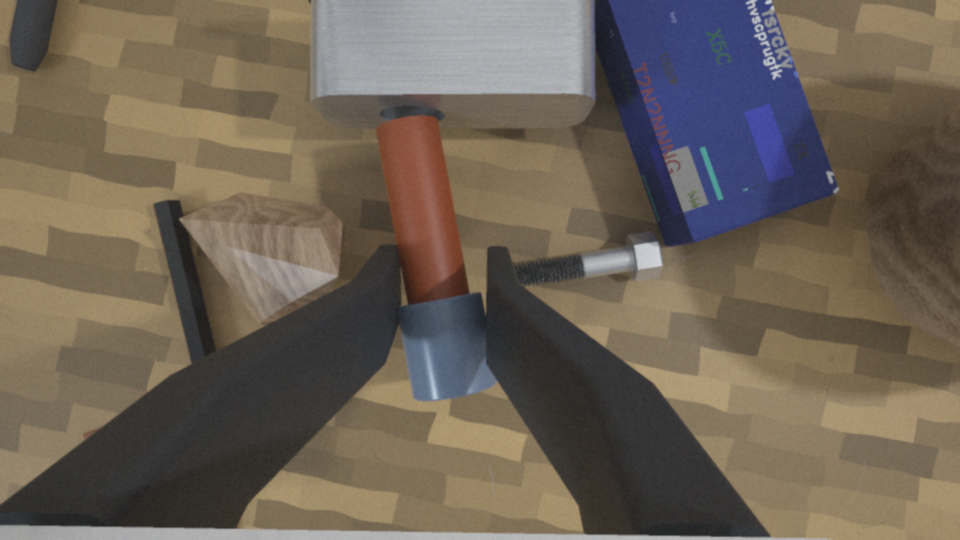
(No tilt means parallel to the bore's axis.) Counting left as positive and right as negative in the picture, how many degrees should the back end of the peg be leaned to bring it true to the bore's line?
10°
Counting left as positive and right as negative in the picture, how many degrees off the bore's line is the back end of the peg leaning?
-10°
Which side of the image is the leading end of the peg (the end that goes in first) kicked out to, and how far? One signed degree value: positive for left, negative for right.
10°
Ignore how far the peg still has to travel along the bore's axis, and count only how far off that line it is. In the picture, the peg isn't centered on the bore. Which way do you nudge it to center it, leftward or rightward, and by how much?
Rightward, 1.4 mm
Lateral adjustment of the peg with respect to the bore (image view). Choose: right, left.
Right
